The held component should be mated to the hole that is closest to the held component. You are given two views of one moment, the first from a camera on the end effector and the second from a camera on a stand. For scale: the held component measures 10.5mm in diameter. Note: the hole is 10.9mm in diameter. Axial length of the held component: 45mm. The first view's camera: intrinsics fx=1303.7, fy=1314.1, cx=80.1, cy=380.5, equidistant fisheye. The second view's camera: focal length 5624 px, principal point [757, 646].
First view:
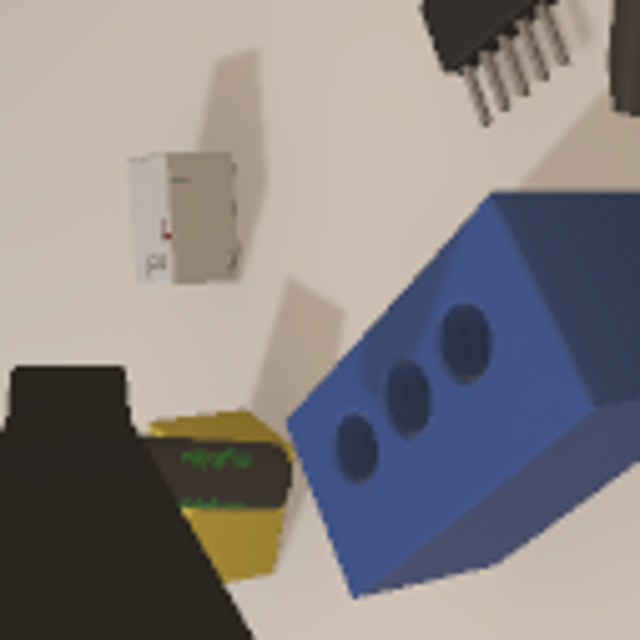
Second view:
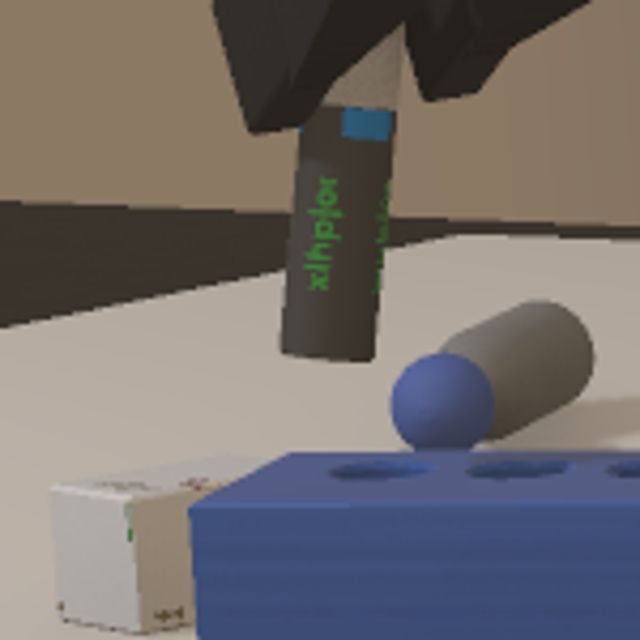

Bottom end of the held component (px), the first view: [274, 477]
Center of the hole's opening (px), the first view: [353, 447]
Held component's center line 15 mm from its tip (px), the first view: [192, 473]
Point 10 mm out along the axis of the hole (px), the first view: [301, 455]
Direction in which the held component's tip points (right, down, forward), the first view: [0.89, 0.08, 0.46]
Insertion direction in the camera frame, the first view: [0.90, -0.09, 0.42]
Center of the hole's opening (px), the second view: [381, 470]
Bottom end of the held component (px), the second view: [326, 358]
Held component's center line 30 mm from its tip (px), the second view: [351, 85]
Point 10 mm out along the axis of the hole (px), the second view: [375, 380]
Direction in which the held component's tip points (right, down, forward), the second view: [-0.10, 0.99, 0.11]
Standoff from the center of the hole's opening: 12.6 mm
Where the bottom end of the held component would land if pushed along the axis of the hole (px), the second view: [333, 471]
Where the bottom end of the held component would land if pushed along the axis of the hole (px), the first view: [339, 466]

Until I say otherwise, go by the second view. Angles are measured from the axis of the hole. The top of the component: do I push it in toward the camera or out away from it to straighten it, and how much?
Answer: In toward the camera, 4 degrees

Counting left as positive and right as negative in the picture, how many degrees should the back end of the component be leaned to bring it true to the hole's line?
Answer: 9°

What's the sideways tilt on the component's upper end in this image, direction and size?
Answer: Right, 9°

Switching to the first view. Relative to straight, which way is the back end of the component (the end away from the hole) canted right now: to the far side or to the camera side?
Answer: Camera side

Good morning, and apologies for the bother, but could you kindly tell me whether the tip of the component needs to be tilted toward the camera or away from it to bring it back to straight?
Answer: Toward
